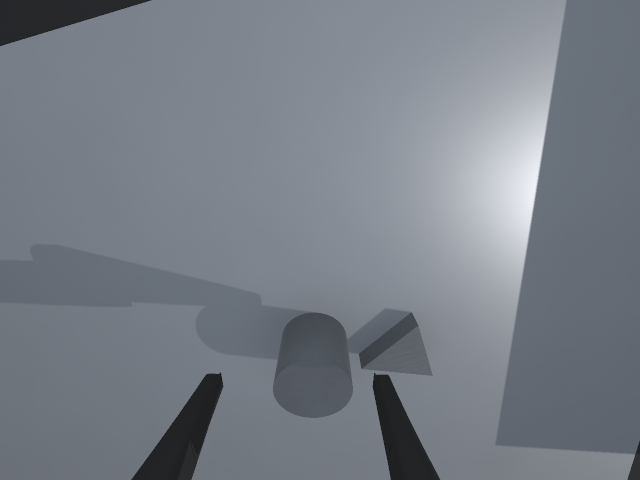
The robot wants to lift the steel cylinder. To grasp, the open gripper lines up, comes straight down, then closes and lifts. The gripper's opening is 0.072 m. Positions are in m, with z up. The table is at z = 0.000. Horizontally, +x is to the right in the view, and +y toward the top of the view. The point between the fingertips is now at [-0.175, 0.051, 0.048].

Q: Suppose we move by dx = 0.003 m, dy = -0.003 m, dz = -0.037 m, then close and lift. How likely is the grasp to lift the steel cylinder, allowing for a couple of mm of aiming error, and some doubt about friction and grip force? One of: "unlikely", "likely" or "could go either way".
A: could go either way

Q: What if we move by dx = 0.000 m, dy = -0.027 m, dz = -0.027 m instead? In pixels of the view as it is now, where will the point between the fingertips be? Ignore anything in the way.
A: [302, 374]

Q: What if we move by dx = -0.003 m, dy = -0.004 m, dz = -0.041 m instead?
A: [298, 327]

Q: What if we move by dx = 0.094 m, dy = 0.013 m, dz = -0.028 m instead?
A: [471, 319]
